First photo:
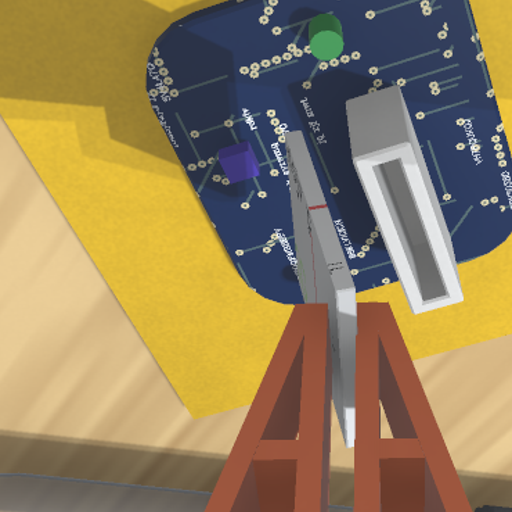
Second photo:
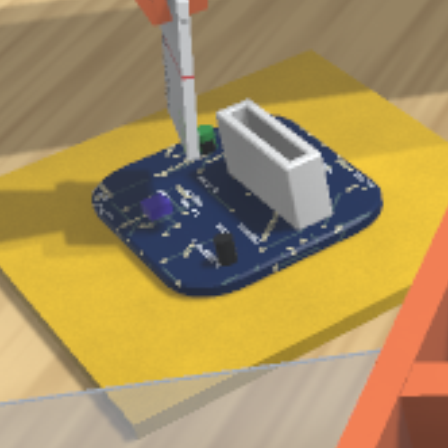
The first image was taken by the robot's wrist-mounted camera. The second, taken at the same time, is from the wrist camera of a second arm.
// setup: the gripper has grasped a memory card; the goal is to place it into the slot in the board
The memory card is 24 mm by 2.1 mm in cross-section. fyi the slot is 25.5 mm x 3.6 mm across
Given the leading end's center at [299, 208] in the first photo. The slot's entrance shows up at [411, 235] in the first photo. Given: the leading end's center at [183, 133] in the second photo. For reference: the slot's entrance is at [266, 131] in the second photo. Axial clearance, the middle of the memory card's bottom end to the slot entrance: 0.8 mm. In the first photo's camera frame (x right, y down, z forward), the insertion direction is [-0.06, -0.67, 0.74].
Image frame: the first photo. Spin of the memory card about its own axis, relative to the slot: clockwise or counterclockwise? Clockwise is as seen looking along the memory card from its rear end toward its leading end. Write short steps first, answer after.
Across its leading end, its midline runs from [291, 210] to [307, 207]
Matched to the slot, that would run from [292, 211] to [306, 205]
So it's rolled about 15° clockwise
Answer: Clockwise
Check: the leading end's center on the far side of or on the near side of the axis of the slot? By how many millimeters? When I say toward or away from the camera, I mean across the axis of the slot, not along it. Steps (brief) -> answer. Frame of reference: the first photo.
The first photo: leading end at [299, 208], slot at [411, 235]
The second photo: leading end at [183, 133], slot at [266, 131]
Let g be the gap along the axis, d the offset away from the first photo's camera, and s the offset to the right in the first photo
s ≈ -14.5 mm
In the first photo it looks -6.1 mm out along the axis: 0.65 g + 0.76 d + 0.06 s = -6.1
In the second photo it looks 3.1 mm out along the axis: 0.87 g - 0.48 d + 0.09 s = 3.1
Solving: g = 0.9 mm, d = -7.6 mm
Answer: Near side, 7.6 mm
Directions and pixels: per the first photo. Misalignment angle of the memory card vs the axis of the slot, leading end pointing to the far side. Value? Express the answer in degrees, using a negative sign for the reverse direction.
+2
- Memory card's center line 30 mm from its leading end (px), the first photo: [347, 361]
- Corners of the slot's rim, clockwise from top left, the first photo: [372, 168], [398, 160], [447, 296], [423, 303]
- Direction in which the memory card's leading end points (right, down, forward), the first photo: [-0.19, -0.62, 0.76]
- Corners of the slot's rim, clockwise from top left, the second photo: [228, 111], [244, 105], [306, 152], [290, 160]
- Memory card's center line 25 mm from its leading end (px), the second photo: [174, 13]
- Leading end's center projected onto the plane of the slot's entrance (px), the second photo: [183, 137]
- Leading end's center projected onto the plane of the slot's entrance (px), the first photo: [299, 205]
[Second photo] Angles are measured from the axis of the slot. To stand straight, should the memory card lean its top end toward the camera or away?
toward
